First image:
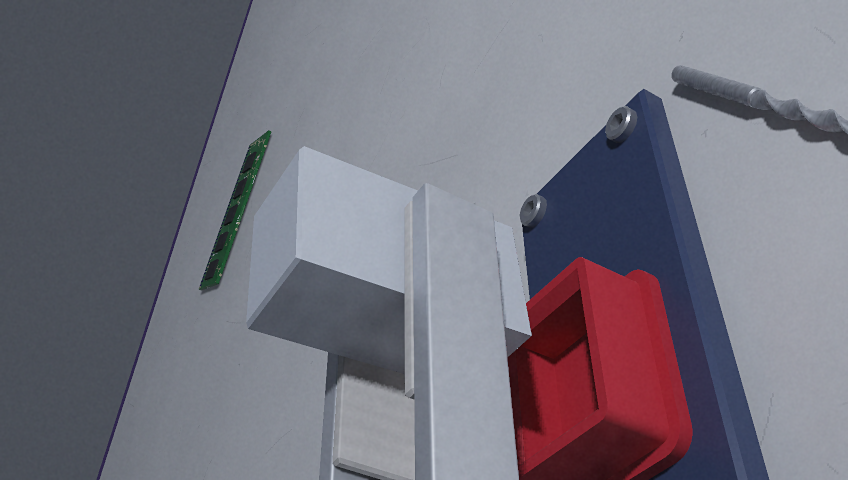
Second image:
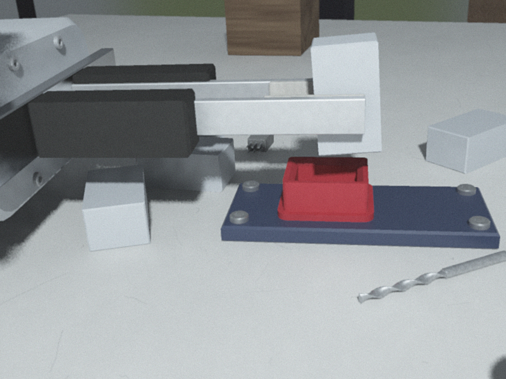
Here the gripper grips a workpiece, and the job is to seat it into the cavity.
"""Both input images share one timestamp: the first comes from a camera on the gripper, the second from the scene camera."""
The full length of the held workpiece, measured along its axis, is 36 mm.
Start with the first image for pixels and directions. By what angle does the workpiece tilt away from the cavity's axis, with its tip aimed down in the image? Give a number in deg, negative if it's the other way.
-3
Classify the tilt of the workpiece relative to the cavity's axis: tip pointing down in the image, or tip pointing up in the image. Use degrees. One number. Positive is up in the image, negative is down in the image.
3
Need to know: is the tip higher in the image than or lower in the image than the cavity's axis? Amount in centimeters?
higher, 0.5 cm
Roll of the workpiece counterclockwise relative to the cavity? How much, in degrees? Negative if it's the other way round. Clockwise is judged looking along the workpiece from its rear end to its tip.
1
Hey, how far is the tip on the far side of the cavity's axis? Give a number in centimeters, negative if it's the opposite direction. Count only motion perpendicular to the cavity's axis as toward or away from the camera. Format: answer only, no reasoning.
0.6
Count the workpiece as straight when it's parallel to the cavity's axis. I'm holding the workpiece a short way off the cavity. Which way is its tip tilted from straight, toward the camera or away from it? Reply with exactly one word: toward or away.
away
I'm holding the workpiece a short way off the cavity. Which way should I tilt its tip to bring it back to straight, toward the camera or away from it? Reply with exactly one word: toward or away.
toward
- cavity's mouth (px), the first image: (543, 369)
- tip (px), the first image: (493, 309)
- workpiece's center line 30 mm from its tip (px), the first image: (312, 248)
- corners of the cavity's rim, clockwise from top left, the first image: (505, 340), (570, 283), (588, 404), (514, 457)
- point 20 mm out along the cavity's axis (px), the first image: (428, 324)
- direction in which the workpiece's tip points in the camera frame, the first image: [0.85, 0.31, 0.43]
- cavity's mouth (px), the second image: (326, 169)
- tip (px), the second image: (349, 146)
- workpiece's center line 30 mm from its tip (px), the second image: (344, 57)
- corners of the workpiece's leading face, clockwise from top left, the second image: (321, 141), (377, 137), (380, 152), (320, 155)
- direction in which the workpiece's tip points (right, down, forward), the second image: [0.11, 0.91, 0.39]
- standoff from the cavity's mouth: 0.8 cm
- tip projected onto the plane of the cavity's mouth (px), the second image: (349, 169)
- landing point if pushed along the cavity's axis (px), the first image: (537, 327)
